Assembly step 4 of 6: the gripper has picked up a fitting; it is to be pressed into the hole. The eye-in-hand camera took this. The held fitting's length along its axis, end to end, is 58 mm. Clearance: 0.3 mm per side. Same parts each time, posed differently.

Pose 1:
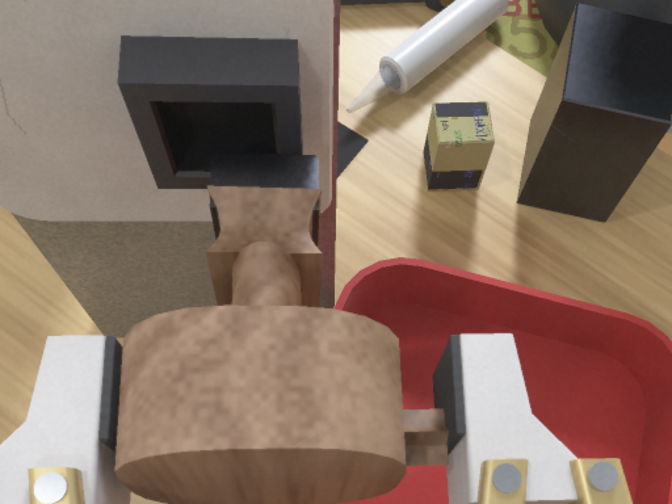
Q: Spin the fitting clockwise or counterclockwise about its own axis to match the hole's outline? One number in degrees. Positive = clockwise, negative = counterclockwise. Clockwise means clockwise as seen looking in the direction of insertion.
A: -3
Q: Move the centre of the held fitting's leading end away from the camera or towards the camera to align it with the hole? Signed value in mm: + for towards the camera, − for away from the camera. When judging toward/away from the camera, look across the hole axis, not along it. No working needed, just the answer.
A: 5.5
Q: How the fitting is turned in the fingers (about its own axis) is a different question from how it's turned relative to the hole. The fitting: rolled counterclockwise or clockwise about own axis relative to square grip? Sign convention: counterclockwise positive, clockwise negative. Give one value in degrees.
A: -3
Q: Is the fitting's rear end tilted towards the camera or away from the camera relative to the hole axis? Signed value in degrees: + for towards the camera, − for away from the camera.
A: 0
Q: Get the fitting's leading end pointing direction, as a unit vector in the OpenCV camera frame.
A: [-0.05, -0.95, 0.29]

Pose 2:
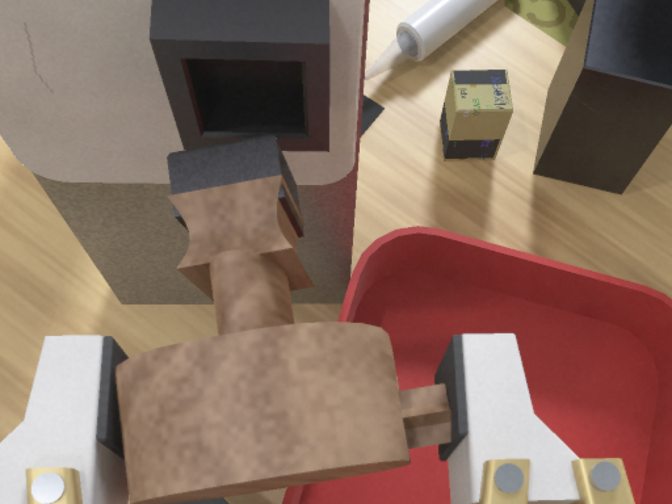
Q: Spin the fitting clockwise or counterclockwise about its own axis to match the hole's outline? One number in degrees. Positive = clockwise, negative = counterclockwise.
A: 9
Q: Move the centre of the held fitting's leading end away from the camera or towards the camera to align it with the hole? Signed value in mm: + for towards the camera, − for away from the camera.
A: 3.3
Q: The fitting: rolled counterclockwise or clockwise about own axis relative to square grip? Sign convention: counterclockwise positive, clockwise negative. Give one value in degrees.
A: 8
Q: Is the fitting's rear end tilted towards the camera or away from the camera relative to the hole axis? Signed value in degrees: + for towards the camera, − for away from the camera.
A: -7
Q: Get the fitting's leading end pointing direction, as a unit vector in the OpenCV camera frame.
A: [-0.16, -0.98, 0.12]
